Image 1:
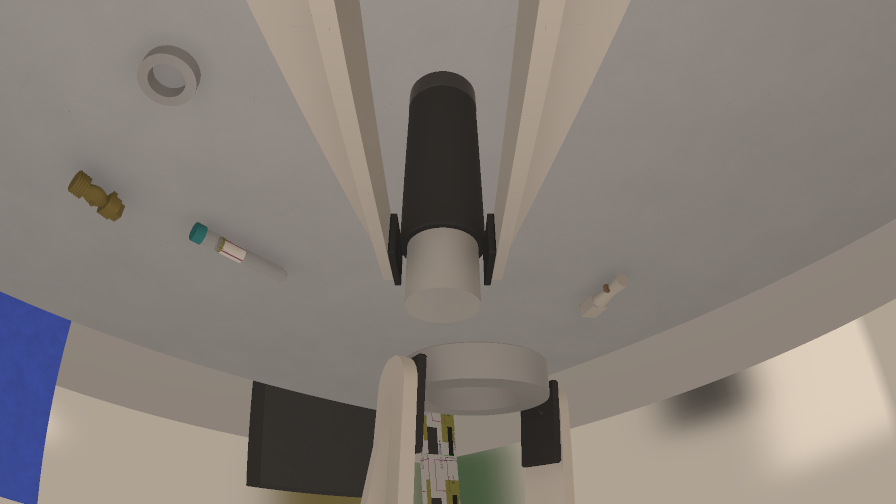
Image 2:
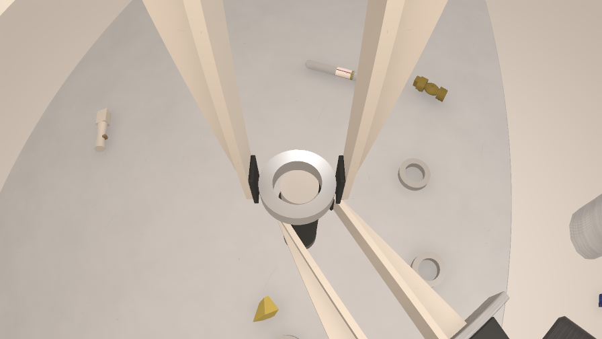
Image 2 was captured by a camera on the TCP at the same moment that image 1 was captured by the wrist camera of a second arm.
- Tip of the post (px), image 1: x=442, y=306
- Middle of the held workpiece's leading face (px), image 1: x=474, y=367
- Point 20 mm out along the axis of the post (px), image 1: x=443, y=372
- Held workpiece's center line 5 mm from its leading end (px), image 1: x=474, y=386
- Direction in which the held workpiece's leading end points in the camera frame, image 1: [0.02, -0.85, 0.53]
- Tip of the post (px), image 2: x=299, y=185
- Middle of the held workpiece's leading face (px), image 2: x=297, y=190
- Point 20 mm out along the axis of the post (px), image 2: x=299, y=168
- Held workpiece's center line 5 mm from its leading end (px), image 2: x=297, y=185
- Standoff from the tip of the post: 23 mm
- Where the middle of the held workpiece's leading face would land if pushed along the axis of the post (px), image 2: x=297, y=208
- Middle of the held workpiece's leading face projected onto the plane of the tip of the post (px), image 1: x=471, y=286

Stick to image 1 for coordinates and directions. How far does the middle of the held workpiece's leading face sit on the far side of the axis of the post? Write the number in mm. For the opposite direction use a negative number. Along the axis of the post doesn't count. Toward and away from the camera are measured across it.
-11

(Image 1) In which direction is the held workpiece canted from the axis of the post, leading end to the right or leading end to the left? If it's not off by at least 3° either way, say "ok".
ok

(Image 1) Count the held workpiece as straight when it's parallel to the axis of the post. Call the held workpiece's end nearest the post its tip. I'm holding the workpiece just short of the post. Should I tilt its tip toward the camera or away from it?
Away from the camera.

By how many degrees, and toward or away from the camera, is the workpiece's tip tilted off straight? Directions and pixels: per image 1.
2 degrees, toward the camera.
